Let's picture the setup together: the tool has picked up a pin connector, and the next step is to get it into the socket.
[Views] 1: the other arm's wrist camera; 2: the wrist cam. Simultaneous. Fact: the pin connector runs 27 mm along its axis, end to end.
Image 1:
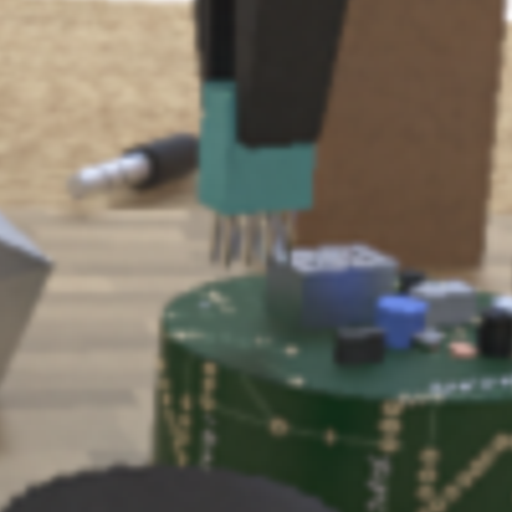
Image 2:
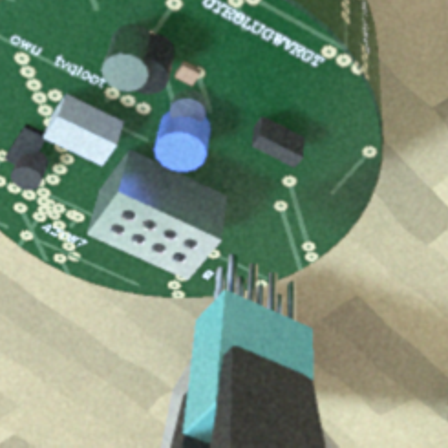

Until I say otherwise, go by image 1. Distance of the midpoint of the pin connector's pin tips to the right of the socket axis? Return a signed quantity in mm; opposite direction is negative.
-12.3

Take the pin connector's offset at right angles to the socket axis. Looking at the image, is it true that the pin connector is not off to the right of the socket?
Yes
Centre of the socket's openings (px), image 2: (154, 237)
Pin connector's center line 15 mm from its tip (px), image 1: (256, 163)
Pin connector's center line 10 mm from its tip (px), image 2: (254, 331)
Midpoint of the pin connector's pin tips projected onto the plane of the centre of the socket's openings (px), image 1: (250, 270)
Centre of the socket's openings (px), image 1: (332, 258)
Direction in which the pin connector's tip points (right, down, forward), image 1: [-0.05, 0.99, 0.16]
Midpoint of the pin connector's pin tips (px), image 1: (251, 261)
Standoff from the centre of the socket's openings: 1.3 mm

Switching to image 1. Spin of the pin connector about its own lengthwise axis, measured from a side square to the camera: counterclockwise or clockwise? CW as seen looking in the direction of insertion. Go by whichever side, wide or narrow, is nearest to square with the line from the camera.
Counterclockwise

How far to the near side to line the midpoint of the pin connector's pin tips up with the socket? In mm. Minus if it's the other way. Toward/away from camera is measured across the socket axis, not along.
-11.4

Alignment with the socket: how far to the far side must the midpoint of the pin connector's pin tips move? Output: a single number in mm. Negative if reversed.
11.4
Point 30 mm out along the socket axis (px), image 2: (117, 414)
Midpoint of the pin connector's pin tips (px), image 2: (257, 277)
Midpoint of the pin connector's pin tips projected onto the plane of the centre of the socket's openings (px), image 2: (257, 270)

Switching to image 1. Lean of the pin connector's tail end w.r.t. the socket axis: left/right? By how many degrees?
Left, 2°
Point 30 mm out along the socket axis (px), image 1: (349, 67)
